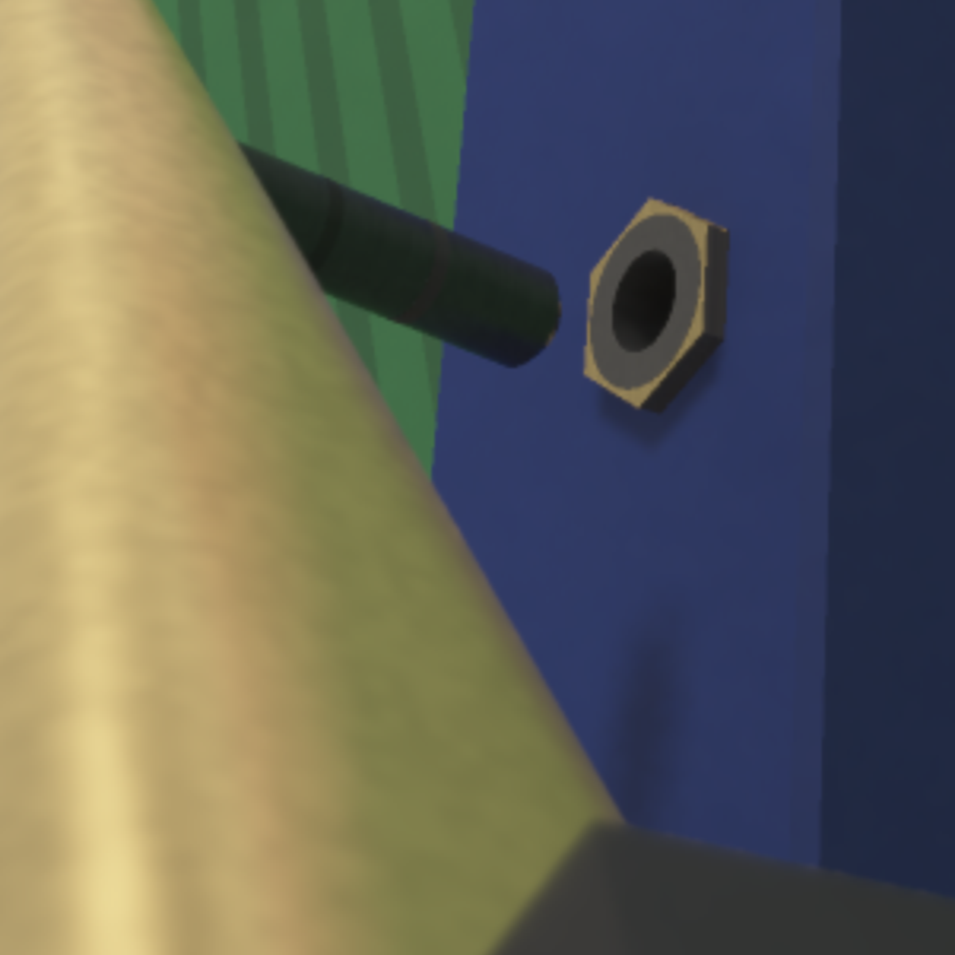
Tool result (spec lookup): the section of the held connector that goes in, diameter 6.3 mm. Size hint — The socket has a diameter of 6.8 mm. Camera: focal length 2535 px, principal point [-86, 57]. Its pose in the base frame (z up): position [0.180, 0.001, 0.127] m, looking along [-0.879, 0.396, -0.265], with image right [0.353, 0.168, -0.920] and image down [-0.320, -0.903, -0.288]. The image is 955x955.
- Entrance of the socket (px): [644, 301]
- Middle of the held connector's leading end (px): [537, 322]
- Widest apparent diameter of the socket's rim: 106 px
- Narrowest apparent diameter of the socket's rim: 59 px
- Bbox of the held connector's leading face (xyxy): [513, 288, 561, 357]
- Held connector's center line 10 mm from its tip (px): [402, 267]
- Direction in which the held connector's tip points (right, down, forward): [0.88, 0.36, 0.32]
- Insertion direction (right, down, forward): [0.92, 0.29, 0.27]
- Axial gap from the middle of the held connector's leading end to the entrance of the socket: 10.5 mm
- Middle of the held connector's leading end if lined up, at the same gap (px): [502, 257]
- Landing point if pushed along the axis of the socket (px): [684, 367]

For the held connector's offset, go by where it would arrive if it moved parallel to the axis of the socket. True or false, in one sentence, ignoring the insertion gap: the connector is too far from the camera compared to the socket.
False, it is not too far from the camera.

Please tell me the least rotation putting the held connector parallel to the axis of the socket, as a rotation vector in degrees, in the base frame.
[3, -5, 0]

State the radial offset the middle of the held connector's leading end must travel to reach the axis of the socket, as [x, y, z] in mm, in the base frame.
[-4.5, 5.5, 0.0]

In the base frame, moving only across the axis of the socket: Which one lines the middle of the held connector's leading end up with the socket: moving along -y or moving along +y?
+y

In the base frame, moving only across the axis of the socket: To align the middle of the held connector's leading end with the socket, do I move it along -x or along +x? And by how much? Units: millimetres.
4.5 mm -x

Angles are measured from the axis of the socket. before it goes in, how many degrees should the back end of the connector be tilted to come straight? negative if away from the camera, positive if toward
-3°

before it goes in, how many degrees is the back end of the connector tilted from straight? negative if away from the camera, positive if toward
+3°

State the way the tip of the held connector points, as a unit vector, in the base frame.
[-0.09, -0.05, -0.99]

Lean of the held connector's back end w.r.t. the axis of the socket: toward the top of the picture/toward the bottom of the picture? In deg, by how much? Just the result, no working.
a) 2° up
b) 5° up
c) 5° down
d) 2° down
b

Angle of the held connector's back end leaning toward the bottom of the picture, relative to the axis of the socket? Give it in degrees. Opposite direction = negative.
-5
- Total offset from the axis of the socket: 7.1 mm
